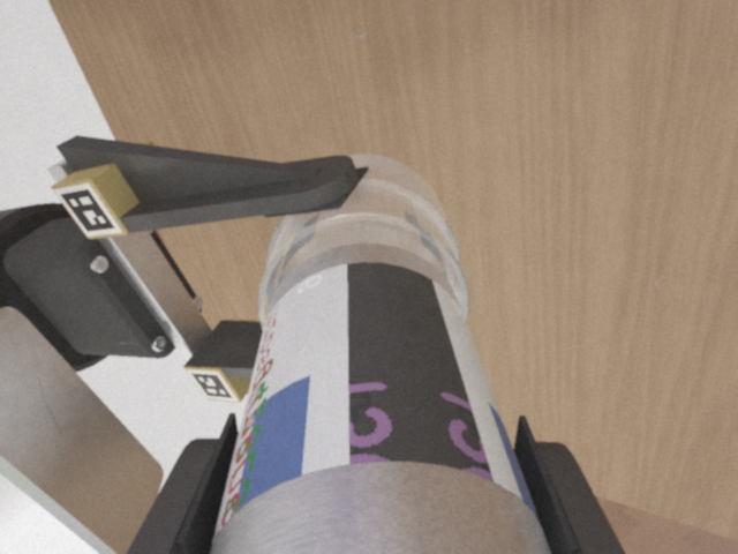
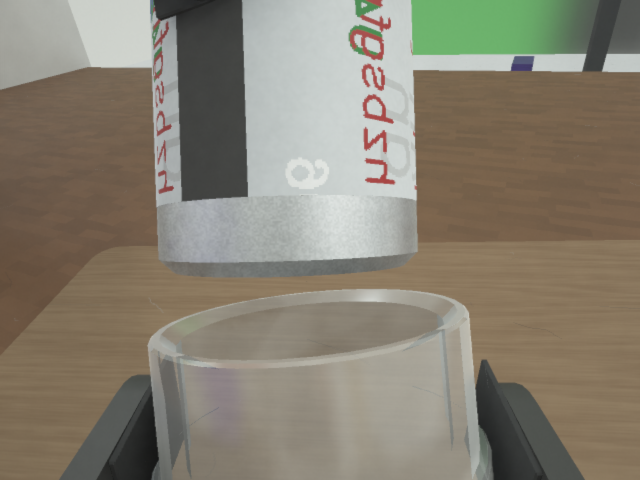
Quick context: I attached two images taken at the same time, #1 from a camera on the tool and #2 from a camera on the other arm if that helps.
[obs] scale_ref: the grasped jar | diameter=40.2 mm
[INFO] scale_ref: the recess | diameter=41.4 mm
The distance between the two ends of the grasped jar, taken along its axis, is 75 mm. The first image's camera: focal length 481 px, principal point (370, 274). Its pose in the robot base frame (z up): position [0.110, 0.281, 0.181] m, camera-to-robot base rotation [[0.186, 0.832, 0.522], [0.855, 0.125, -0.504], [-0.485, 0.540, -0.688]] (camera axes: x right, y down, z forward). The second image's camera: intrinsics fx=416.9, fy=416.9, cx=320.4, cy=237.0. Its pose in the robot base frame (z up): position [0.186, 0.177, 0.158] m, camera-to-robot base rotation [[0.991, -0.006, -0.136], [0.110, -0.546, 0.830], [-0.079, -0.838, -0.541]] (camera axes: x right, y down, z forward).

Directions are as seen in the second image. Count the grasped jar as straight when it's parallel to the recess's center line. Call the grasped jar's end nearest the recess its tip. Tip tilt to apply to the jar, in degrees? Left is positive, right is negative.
-4°
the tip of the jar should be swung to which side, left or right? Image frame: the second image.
right
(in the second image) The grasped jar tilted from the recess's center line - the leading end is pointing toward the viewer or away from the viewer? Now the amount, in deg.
1 deg toward
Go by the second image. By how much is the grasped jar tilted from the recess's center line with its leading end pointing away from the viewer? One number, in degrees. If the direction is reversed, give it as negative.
-1
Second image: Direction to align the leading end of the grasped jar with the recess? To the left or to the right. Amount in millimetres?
2.2 mm right
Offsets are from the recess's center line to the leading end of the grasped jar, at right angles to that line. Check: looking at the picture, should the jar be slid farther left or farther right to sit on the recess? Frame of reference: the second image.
Farther right
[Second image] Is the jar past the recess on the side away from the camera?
Yes
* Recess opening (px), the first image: (364, 313)
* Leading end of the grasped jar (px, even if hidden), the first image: (364, 323)
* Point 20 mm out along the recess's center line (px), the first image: (364, 368)
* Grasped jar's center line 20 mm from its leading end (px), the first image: (368, 391)
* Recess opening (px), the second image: (309, 314)
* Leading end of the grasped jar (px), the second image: (291, 265)
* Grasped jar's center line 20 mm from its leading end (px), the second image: (287, 142)
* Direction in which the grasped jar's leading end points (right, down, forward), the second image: [0.03, 1.00, 0.01]
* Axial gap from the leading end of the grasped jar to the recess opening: 8.0 mm
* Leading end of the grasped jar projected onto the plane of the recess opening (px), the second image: (296, 314)
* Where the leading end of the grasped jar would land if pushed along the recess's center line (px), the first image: (364, 304)
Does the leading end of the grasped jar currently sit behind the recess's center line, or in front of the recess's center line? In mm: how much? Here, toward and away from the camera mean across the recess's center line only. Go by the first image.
2.4 mm in front
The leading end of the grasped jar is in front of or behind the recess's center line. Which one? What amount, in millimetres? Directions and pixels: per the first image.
2.4 mm in front
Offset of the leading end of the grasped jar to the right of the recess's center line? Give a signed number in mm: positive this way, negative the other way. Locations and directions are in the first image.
0.1
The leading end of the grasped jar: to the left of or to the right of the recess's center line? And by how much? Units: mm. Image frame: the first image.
0.1 mm right
